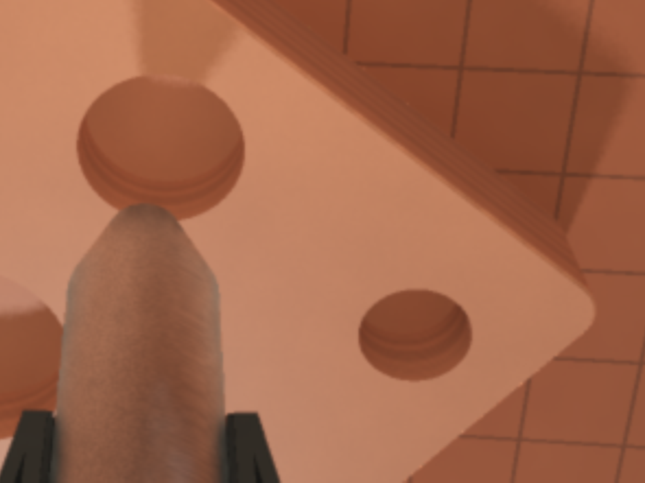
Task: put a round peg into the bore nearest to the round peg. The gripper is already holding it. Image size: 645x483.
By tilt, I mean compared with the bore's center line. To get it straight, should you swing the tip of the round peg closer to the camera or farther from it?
farther

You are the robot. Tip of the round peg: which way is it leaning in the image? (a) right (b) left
b

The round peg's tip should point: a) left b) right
b

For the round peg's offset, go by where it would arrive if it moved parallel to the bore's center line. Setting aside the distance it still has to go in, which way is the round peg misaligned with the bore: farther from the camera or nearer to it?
Farther

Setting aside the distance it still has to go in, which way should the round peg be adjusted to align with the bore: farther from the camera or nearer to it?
Nearer

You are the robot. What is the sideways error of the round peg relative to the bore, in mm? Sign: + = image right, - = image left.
-1 mm

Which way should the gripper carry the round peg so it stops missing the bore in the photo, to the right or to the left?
It should carry it to the right.
